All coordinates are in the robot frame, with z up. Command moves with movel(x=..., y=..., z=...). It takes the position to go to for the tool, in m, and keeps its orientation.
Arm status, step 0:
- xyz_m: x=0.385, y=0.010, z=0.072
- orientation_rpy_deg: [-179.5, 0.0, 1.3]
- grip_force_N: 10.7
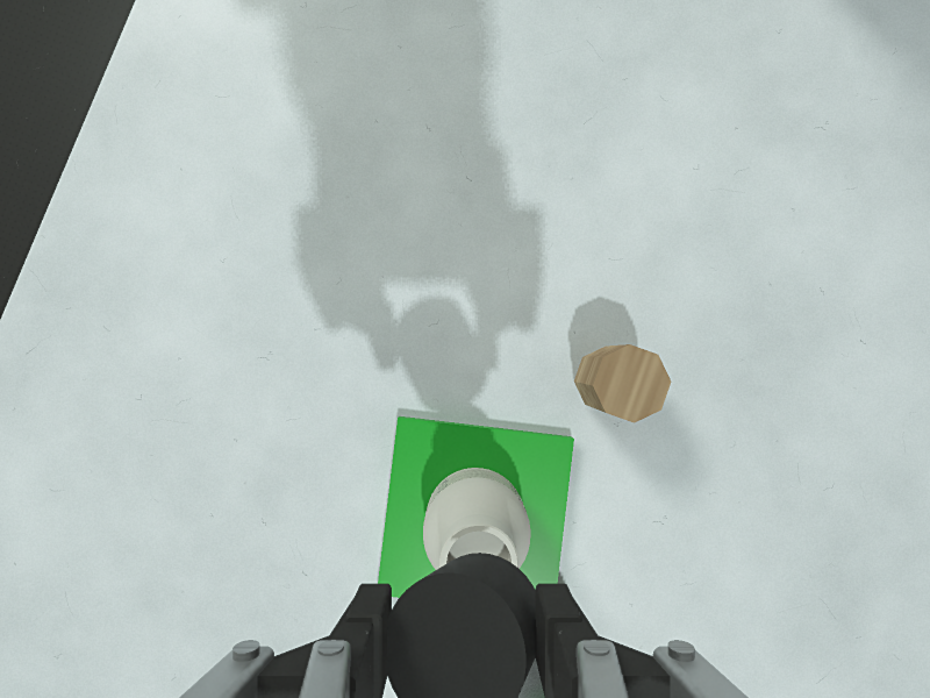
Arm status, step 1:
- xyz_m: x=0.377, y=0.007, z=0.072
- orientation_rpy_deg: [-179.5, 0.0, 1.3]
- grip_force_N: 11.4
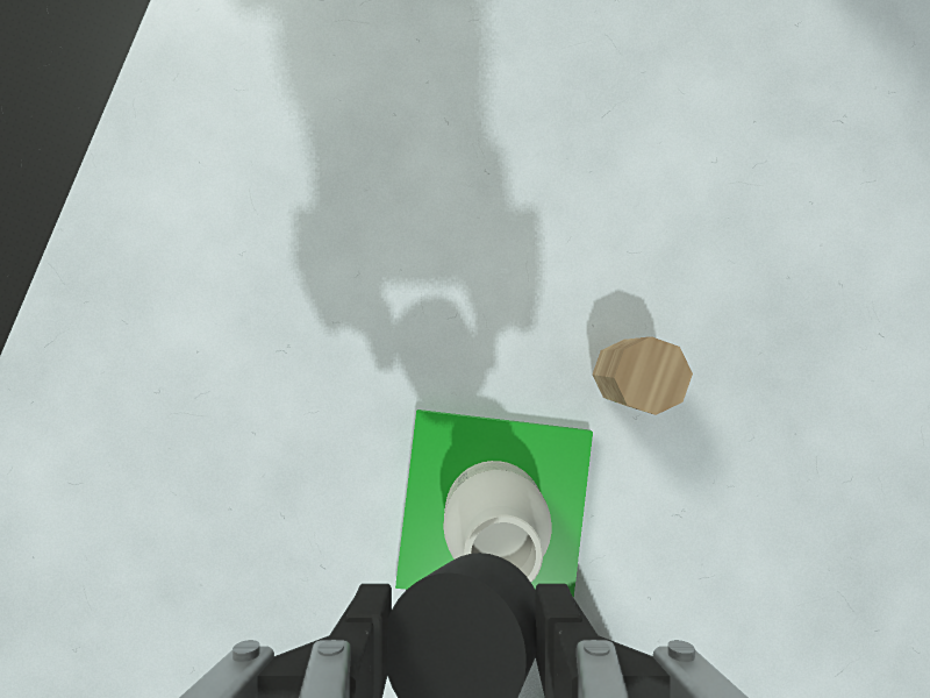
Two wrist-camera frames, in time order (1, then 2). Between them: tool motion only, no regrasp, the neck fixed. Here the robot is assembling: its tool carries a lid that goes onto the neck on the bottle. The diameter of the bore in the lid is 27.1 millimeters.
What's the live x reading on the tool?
0.377 m
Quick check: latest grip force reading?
11.4 N
